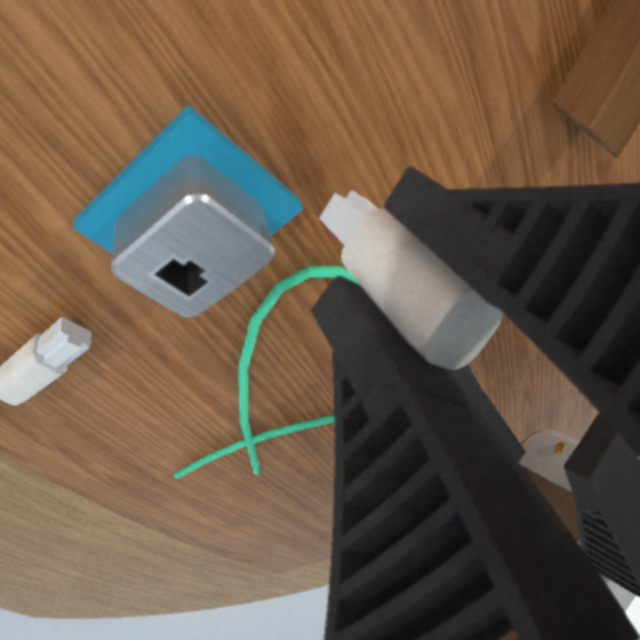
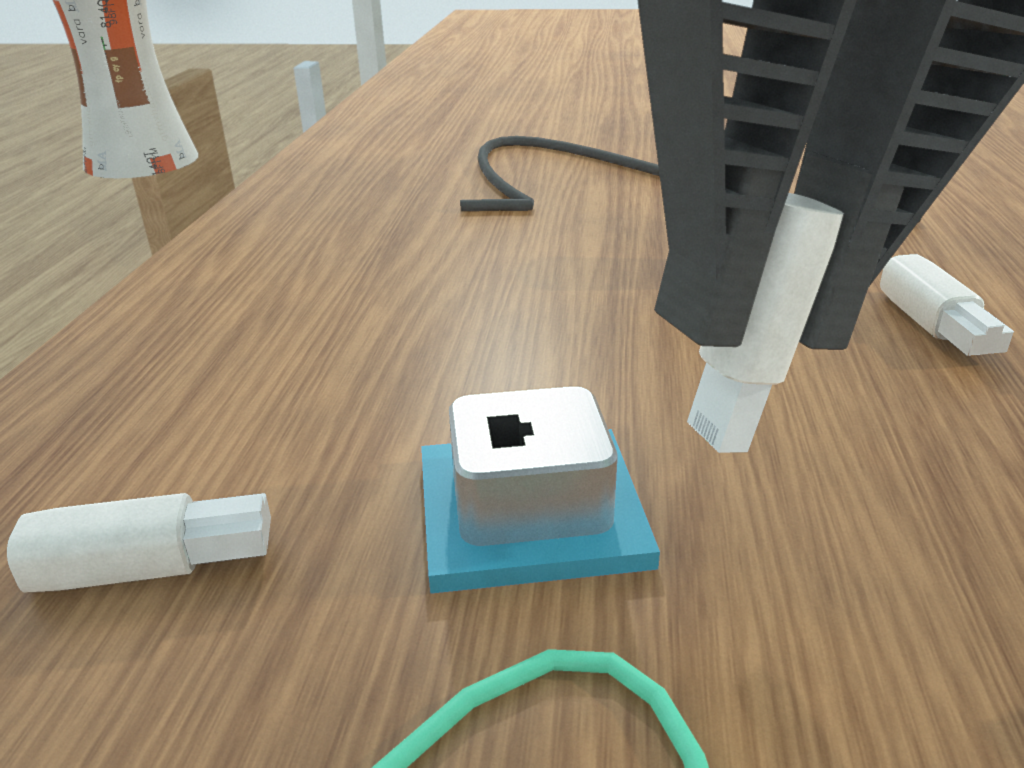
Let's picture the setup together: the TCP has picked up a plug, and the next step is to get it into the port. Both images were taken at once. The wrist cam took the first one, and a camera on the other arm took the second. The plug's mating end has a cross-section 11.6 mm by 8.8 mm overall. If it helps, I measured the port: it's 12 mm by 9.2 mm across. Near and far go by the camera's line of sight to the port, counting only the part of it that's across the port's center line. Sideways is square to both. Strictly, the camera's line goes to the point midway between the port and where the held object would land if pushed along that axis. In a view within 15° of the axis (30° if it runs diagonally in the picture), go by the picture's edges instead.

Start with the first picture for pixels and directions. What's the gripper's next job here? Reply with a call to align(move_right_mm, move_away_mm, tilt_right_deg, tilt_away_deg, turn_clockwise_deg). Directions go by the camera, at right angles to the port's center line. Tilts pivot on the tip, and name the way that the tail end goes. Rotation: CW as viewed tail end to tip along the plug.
align(-40.8, 8.2, -9, 11, 12)
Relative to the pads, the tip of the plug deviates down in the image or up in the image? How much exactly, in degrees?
Down, 1 deg
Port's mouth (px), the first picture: (181, 278)
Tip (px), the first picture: (345, 215)
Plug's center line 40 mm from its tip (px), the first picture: (443, 310)
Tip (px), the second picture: (716, 437)
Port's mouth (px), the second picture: (505, 431)
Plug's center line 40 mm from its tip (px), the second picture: (785, 238)
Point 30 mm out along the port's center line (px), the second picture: (501, 298)
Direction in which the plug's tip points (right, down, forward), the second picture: [-0.20, 0.89, 0.41]
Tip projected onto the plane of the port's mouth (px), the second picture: (714, 452)
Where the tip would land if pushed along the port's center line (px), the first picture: (340, 206)
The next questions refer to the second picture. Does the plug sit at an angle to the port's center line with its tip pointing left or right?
Left
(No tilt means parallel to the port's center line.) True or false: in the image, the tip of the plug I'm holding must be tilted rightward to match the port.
True
